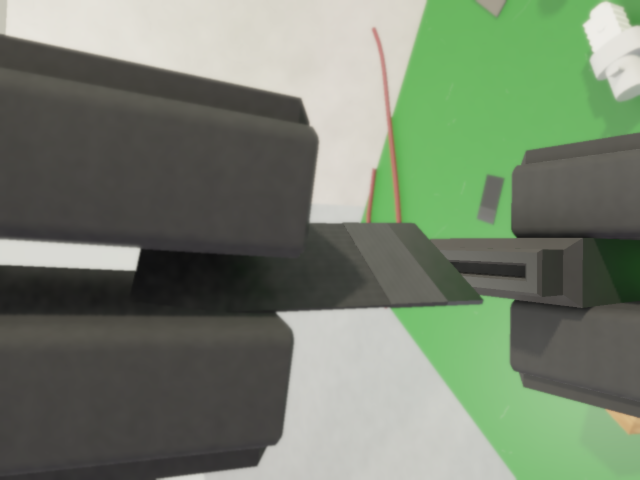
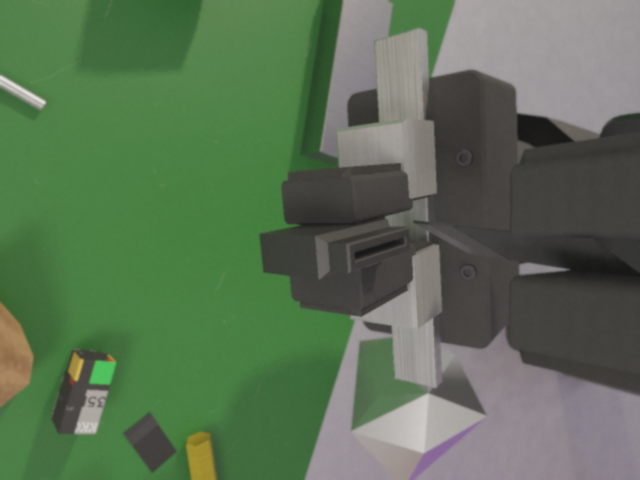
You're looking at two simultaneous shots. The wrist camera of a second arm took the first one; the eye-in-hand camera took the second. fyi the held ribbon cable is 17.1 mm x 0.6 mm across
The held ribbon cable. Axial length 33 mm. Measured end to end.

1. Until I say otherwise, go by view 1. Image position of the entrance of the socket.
[463, 268]
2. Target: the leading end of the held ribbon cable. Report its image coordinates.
[443, 258]
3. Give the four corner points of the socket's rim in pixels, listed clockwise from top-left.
[416, 260], [524, 265], [524, 278], [416, 270]
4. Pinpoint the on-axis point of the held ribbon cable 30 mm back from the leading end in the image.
[172, 261]
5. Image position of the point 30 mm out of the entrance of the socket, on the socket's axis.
[271, 272]
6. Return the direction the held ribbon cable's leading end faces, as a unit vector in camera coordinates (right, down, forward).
[0.97, 0.00, 0.26]
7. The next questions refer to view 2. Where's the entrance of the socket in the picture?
[382, 248]
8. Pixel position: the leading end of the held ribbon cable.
[442, 237]
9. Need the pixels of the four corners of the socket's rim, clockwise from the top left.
[355, 252], [405, 237], [405, 244], [355, 260]
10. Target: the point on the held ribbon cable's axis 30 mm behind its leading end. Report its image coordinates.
[599, 259]
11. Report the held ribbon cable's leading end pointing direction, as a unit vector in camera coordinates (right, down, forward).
[-0.50, -0.11, 0.86]
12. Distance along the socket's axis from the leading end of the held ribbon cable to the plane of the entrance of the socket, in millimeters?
10.6 mm
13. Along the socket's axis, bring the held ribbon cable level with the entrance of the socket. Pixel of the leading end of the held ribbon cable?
[397, 235]
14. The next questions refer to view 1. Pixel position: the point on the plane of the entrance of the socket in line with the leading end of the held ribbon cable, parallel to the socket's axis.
[500, 257]
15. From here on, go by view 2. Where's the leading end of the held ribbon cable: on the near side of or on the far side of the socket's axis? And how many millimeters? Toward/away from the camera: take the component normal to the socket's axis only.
far side, 5.3 mm
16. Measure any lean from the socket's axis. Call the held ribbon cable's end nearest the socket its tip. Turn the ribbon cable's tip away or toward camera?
toward
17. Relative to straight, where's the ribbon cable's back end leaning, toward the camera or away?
It's leaning toward the camera.
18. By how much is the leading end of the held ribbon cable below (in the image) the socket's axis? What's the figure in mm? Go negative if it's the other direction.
-2.7
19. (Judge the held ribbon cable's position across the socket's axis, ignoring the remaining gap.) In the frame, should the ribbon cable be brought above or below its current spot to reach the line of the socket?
Below
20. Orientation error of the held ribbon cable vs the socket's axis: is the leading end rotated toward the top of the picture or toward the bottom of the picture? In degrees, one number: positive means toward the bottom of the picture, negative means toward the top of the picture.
-5
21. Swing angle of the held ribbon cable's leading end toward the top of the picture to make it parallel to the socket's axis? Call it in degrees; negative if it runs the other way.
-5
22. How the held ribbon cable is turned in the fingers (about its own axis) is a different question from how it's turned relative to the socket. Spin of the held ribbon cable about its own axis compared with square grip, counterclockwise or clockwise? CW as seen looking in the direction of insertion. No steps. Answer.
clockwise
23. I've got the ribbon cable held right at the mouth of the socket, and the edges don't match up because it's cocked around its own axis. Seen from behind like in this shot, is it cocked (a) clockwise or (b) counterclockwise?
a
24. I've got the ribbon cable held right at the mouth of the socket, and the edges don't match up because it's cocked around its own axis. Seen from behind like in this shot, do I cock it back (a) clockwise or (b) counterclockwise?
b
